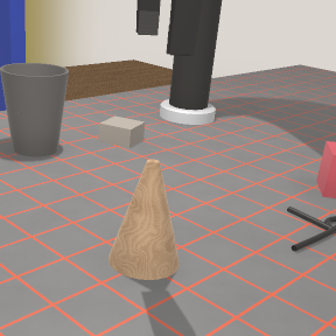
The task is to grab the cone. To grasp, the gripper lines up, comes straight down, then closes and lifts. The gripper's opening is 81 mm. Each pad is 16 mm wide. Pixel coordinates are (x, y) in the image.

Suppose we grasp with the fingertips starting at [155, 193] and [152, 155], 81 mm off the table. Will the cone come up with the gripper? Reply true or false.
true
